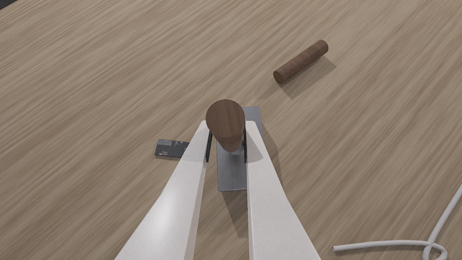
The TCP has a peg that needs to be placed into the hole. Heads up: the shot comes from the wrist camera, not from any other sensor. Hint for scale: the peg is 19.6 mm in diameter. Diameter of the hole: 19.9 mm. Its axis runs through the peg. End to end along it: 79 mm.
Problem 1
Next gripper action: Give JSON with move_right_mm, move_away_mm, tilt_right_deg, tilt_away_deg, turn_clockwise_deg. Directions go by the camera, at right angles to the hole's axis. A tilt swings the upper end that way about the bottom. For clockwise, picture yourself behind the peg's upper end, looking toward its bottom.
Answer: {"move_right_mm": 2.8, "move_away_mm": 3.9, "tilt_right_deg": 0, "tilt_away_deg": 8, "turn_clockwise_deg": 0}
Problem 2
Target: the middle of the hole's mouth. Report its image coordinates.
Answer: [234, 144]
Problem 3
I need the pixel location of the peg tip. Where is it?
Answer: [231, 141]
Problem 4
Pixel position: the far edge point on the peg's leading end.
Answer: [228, 130]
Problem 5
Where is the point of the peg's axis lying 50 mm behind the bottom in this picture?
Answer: [228, 129]
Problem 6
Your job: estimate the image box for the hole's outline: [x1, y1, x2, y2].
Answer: [225, 135, 244, 154]
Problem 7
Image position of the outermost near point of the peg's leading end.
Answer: [233, 151]
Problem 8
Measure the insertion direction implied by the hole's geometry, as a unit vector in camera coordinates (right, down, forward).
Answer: [0.07, 0.36, 0.93]
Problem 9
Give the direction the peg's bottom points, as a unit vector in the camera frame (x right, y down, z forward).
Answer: [0.04, 0.22, 0.97]
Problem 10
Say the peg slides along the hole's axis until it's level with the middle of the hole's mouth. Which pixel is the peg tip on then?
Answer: [233, 149]
